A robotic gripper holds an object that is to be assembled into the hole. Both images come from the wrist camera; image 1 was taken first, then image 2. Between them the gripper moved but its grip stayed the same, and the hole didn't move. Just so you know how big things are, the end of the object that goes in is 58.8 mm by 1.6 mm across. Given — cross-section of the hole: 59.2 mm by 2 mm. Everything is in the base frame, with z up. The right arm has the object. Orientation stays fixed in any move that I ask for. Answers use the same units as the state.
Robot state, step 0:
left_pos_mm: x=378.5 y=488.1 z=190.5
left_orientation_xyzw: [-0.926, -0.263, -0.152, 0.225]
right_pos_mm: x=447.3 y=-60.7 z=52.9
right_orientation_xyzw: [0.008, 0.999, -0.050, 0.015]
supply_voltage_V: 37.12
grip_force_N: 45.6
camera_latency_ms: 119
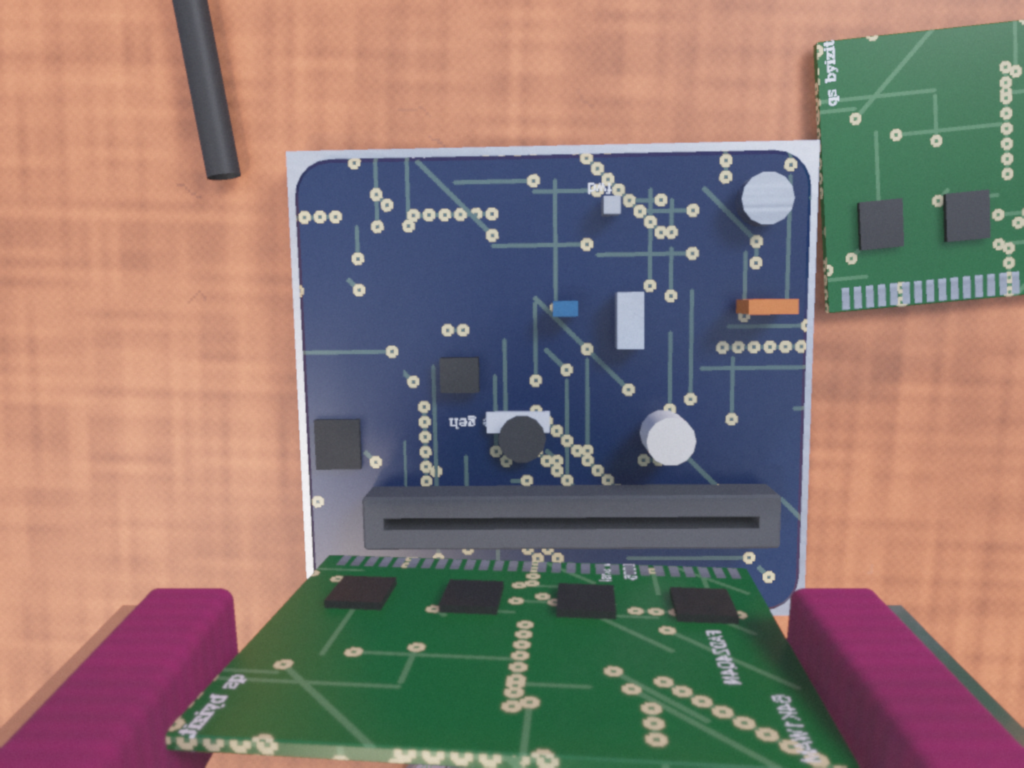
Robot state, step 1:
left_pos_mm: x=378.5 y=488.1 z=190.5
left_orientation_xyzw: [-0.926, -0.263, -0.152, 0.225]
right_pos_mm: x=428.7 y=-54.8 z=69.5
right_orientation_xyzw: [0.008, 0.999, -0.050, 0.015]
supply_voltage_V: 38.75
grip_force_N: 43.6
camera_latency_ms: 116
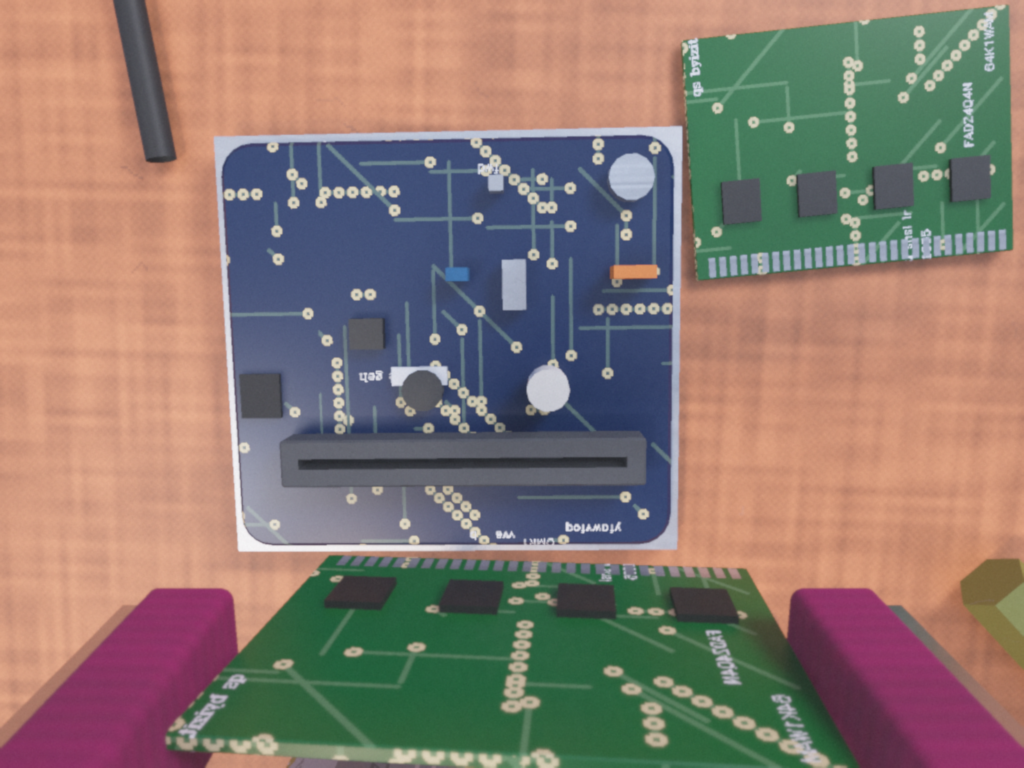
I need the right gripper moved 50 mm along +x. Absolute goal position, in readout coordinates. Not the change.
x=478.7 y=-54.8 z=69.5
